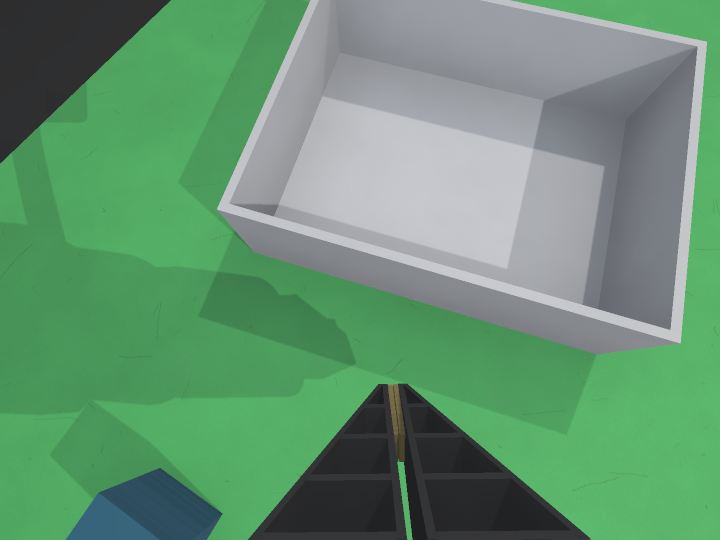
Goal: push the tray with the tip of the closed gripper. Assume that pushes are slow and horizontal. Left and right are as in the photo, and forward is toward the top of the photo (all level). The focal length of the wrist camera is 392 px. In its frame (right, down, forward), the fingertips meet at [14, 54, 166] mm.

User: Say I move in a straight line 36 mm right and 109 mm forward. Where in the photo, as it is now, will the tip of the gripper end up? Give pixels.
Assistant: [459, 166]

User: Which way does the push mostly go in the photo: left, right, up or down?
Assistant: up

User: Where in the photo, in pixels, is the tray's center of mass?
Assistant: [457, 165]

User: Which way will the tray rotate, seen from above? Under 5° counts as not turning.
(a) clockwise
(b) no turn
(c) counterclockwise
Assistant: b
